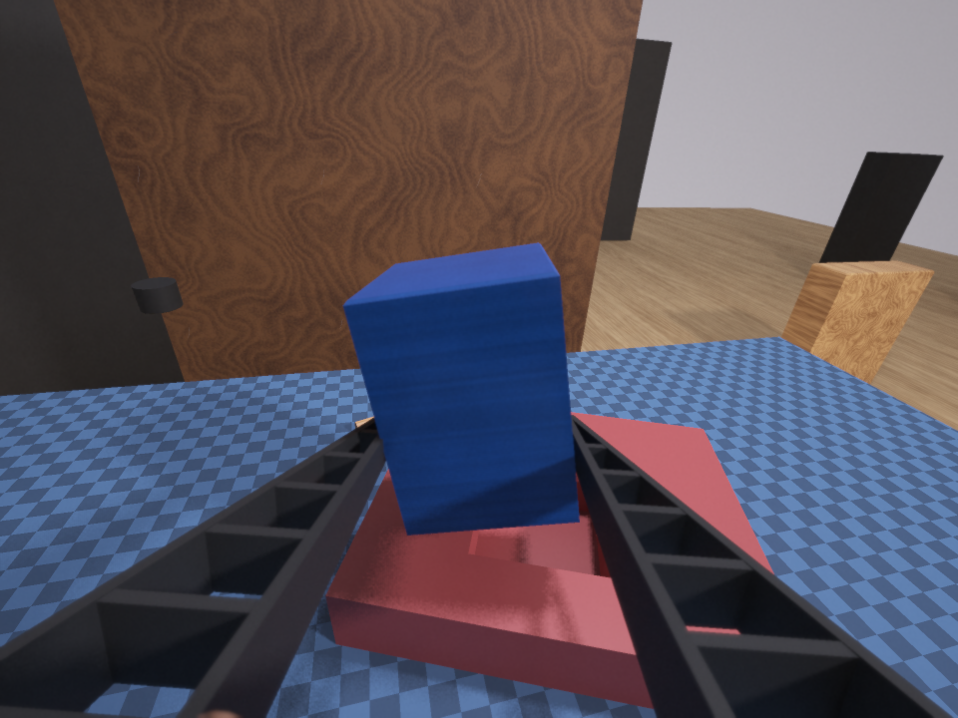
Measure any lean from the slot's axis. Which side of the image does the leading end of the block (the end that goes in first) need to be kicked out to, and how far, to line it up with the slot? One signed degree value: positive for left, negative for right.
12°
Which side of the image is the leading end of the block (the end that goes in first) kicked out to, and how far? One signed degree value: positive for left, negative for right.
-12°
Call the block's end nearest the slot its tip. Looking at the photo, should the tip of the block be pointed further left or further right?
It should be pointed further left.
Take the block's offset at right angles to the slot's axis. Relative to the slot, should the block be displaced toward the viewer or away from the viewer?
Away from the viewer
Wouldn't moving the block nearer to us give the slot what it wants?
No
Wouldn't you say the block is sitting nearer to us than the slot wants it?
Yes
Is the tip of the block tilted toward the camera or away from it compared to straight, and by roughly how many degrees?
Toward the camera, 5°
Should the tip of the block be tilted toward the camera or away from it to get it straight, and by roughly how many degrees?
Away from the camera, 5°
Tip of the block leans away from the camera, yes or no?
No
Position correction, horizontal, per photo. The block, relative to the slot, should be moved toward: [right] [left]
Right
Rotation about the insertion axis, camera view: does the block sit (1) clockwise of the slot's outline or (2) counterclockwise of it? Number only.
2
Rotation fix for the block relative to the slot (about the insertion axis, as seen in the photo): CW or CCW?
CW
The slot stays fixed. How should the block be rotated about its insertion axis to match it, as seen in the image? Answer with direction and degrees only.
clockwise 6 degrees
